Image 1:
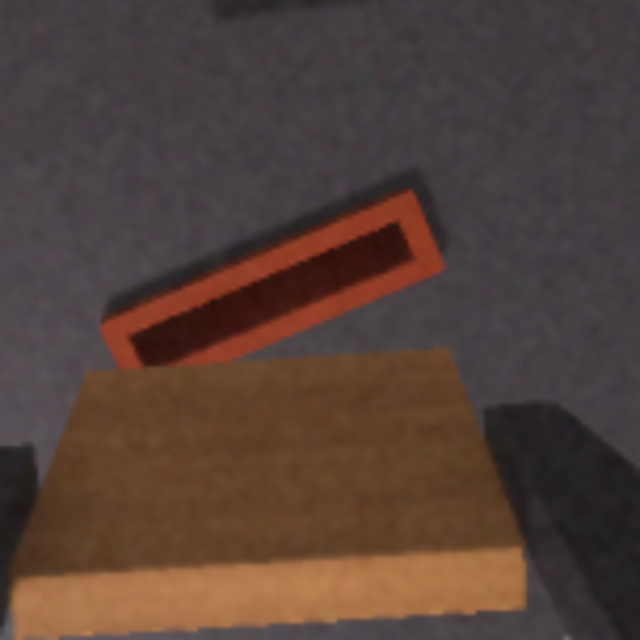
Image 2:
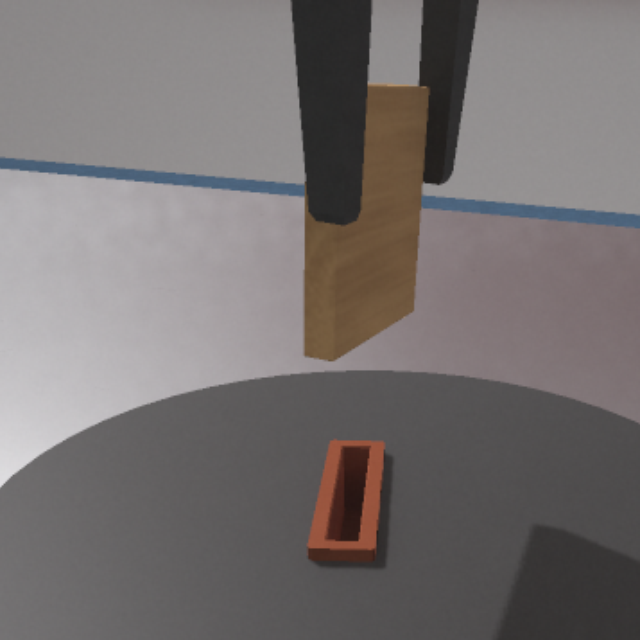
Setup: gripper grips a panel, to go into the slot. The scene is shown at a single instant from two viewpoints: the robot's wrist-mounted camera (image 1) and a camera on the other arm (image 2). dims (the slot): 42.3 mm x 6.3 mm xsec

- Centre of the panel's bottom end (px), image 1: (268, 382)
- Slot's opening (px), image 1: (271, 297)
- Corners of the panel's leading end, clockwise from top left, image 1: (86, 370), (447, 346), (449, 394), (91, 417)
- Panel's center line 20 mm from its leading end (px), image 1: (267, 461)
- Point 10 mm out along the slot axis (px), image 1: (276, 323)
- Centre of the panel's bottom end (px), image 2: (364, 332)
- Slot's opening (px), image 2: (350, 488)
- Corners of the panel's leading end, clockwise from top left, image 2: (303, 356), (388, 307), (413, 311), (333, 362)
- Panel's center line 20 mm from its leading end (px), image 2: (368, 225)
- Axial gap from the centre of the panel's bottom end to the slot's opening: 34 mm
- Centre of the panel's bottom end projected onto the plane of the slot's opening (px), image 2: (365, 485)
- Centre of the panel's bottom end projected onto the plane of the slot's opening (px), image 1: (253, 282)

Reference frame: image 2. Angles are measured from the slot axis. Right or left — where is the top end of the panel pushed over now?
It is pushed over to the right.

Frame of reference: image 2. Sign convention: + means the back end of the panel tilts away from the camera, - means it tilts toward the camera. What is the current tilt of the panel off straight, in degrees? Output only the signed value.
+2.5

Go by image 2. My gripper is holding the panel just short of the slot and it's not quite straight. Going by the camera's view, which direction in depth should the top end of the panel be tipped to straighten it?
Toward the camera

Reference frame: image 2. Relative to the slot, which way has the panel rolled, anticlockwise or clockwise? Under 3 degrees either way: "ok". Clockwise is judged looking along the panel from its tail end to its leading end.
Clockwise

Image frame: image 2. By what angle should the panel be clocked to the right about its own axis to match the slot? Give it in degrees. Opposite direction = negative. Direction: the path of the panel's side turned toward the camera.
+19.2

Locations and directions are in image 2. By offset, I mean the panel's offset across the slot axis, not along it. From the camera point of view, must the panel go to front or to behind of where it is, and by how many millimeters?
To front, 1 mm

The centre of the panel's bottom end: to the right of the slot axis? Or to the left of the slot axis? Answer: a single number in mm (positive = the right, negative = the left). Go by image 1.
-2

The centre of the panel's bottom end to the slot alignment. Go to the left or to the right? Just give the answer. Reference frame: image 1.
Right
